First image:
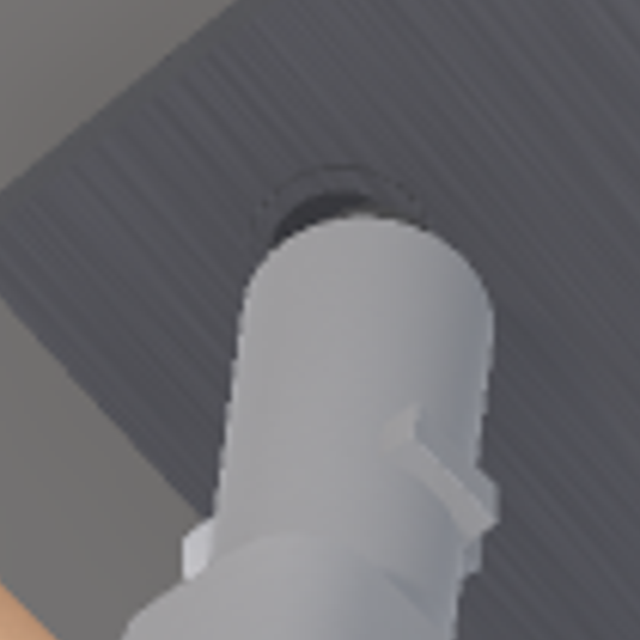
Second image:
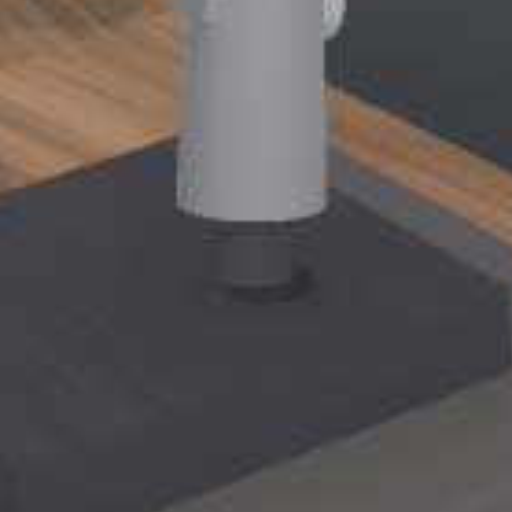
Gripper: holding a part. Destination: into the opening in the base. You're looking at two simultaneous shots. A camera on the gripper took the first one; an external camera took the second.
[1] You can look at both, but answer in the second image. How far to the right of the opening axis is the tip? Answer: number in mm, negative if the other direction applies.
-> -2.4
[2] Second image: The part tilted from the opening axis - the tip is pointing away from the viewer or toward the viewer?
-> Toward
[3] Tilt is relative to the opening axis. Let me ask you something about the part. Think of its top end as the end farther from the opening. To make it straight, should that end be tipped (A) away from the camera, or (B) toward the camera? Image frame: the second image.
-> B
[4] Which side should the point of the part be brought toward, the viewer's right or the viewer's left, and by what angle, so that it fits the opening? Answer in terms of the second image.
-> The viewer's right, 6°
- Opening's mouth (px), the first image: [340, 260]
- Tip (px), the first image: [376, 263]
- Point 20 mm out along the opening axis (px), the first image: [340, 368]
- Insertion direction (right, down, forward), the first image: [-0.02, -0.32, 0.95]
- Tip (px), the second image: [249, 275]
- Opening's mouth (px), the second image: [272, 283]
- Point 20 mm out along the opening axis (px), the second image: [257, 115]
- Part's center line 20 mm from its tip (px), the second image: [253, 96]
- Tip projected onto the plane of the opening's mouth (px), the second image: [250, 284]
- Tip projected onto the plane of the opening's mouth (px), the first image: [376, 258]
